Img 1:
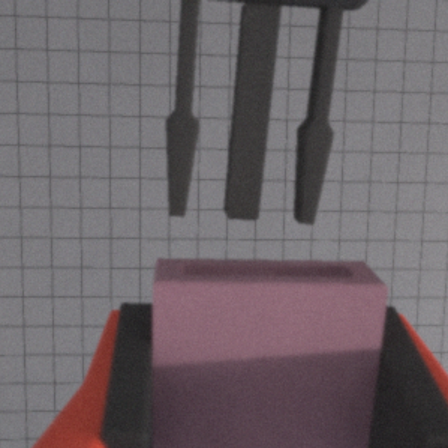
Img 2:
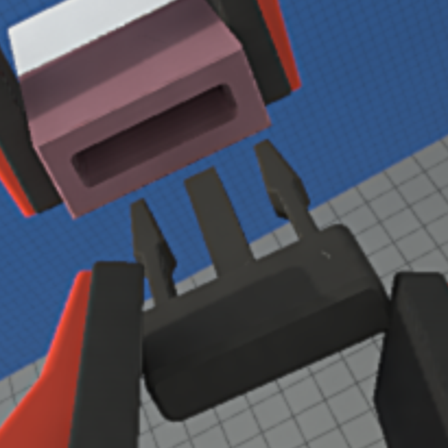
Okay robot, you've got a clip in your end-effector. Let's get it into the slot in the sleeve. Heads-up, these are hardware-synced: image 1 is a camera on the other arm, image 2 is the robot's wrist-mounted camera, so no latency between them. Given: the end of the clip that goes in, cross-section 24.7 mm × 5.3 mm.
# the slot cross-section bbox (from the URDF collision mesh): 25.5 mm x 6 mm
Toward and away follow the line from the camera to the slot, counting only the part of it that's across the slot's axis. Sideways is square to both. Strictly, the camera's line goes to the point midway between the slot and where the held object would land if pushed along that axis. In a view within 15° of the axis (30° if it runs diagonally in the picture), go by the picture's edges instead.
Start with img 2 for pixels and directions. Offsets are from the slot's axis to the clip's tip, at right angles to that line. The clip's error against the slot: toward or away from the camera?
Away

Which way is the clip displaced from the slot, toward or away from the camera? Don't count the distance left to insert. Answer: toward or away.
away

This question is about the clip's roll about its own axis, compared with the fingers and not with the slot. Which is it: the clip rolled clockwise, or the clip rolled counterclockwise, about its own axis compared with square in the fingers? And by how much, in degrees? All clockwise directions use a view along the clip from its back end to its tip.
counterclockwise, 27 deg
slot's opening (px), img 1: (265, 270)
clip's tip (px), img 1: (240, 216)
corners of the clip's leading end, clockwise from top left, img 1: (168, 209), (308, 217), (314, 224), (168, 216)
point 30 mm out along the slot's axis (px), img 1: (279, 49)
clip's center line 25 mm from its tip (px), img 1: (257, 40)
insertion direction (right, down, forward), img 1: [-0.01, 0.92, 0.38]
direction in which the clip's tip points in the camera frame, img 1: [-0.07, 0.92, 0.39]
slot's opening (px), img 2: (155, 136)
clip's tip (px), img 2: (204, 186)
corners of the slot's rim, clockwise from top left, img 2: (68, 156), (227, 80), (241, 116), (85, 190)
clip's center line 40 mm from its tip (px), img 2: (264, 337)
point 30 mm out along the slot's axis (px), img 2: (198, 227)
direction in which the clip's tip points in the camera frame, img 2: [-0.14, -0.56, 0.82]
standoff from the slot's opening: 6 mm
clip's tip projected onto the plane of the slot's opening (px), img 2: (195, 168)
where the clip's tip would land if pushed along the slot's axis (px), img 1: (238, 257)

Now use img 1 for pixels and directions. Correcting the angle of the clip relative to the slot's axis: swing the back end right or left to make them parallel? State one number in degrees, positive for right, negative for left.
-3
